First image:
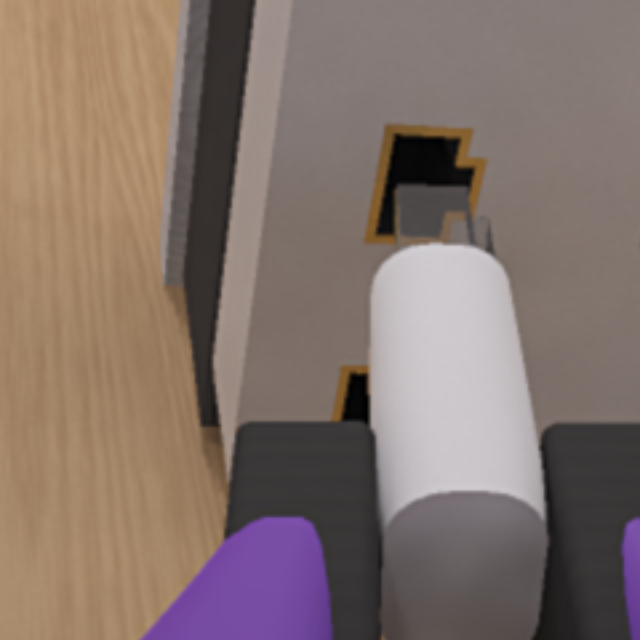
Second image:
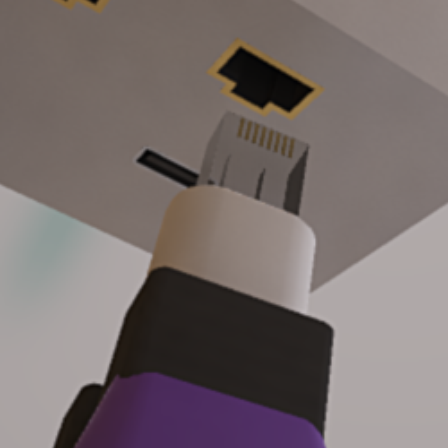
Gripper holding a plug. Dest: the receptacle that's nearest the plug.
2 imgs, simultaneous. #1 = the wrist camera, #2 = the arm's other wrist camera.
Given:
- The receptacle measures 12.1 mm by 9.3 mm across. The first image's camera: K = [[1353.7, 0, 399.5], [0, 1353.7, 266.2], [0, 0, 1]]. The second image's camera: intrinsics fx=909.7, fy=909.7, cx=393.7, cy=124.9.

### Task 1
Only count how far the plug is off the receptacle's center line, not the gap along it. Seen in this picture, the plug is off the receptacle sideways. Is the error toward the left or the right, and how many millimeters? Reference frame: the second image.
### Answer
Toward the right, 1.5 mm
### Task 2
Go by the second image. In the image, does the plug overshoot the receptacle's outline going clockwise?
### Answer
No.
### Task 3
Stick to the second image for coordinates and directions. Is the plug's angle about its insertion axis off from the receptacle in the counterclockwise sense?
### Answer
Yes.
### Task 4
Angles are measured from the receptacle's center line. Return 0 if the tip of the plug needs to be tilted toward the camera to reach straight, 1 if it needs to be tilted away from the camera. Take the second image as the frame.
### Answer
0
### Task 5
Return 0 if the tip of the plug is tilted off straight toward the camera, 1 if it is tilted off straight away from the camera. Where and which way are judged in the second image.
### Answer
1
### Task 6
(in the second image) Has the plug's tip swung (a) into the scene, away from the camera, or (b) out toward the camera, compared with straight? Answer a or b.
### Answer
a
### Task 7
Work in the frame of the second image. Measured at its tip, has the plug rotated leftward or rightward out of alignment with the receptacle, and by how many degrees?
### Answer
Leftward, 3°
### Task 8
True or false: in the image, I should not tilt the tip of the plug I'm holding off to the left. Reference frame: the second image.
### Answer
True
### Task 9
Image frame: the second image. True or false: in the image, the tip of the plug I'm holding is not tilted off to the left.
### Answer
False
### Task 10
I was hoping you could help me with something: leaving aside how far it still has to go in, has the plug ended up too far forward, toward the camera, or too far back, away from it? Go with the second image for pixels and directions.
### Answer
forward
